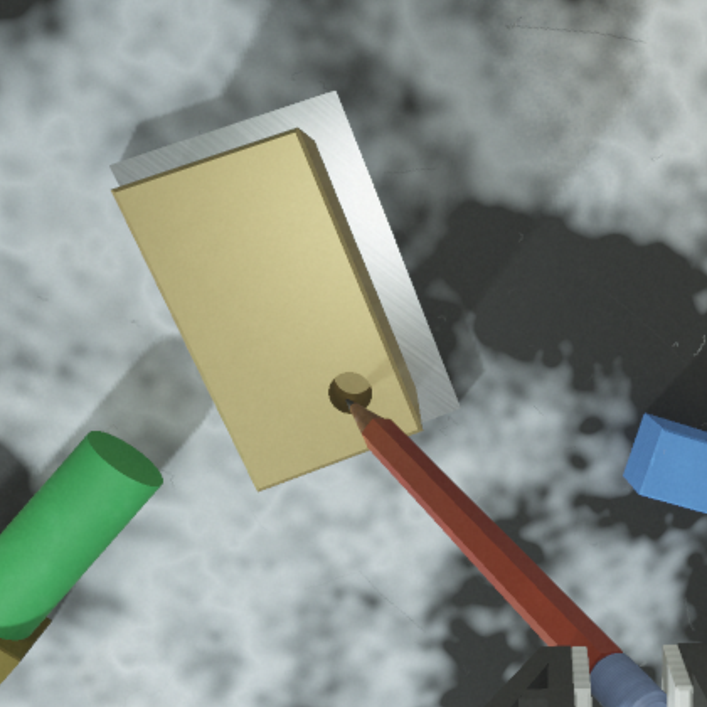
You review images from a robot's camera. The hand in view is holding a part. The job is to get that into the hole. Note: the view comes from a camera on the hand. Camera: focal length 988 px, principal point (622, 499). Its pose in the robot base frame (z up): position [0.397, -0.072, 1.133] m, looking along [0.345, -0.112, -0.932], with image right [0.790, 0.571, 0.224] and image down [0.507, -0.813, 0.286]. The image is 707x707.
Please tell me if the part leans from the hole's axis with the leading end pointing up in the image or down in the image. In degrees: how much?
13° up
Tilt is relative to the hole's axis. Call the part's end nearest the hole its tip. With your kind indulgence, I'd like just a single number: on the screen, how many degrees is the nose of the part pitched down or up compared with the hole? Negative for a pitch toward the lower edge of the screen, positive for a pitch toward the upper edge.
+13°
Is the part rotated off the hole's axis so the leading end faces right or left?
Left
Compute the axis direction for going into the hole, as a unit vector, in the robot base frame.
[0.00, 0.00, -1.00]
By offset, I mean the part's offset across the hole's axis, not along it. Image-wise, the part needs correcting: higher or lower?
Higher
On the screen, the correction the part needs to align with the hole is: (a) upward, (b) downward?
(a) upward
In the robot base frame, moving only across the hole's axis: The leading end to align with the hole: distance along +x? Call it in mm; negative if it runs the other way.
0
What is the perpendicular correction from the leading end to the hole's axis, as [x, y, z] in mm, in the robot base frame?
[-0.2, 1.6, 0.0]
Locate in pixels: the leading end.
(347, 400)
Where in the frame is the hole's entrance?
(350, 393)
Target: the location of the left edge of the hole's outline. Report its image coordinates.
(328, 394)
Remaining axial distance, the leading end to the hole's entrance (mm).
Unclear when looking along the axis: roughly 0 to 14 mm. A look from the side would settle it.
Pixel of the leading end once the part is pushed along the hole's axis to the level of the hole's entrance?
(347, 399)
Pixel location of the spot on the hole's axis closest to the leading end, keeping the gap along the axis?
(350, 393)
